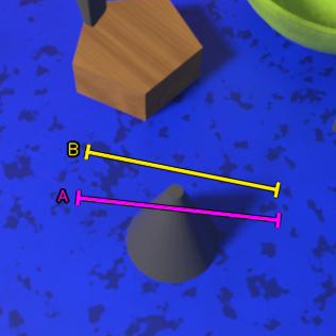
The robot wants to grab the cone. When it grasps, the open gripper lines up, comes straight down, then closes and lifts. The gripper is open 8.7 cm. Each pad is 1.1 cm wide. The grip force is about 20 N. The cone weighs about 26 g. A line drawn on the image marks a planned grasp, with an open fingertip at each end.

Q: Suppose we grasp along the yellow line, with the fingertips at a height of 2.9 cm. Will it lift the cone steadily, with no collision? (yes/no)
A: no
